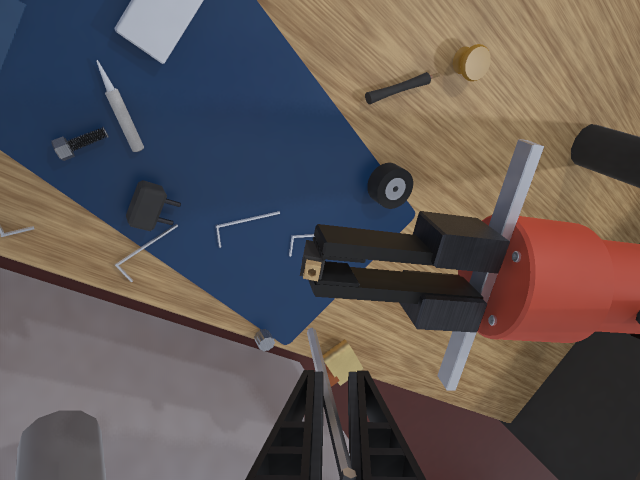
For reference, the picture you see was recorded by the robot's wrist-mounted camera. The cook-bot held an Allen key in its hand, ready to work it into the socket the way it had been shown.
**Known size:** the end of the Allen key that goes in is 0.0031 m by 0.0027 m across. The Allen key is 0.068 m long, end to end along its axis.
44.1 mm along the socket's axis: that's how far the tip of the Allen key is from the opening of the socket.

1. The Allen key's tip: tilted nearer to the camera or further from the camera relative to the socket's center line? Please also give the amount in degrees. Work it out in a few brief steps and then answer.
If it were straight, the Allen key would be seen about 32° from end-on
It's seen about 27° from end-on
Its rear end leans 32 - 27 = 5° nearer to the camera, so its tip points further from the camera
Answer: further, 5°
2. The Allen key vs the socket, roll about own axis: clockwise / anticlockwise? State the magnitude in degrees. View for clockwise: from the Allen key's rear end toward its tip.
Unclear from this view: probably between 30° clockwise and 5° anticlockwise. A closer look or another angle would help.
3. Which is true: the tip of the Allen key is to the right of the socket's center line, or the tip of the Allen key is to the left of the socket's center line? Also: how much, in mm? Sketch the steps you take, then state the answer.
Tip at (311,331), socket at (311,272)
Gap along the axis ≈ 44.1 mm
Pushed straight in, it lands at (316,274)
Its miss has a component of 4.7 px to the right
Scale that way ≈ 2.38 px/mm
Offset = 4.7 / 2.38 = 2.0 mm
Answer: right, 2.0 mm
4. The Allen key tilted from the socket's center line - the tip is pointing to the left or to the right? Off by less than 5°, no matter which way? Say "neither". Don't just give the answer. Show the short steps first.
Tip at (311,331)
50 mm back along its center line: (334,426)
If it were straight, that would be at (301,443)
The difference has a component of 31.7 px to the right
At about 4.19 px/mm, that's 31.7 / 4.19 = 7.6 mm
Its rear end leans asin(7.6 / 50) = 9° that way, so its tip points to the left
Answer: left
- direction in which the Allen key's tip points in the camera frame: [-0.13, -0.27, 0.95]
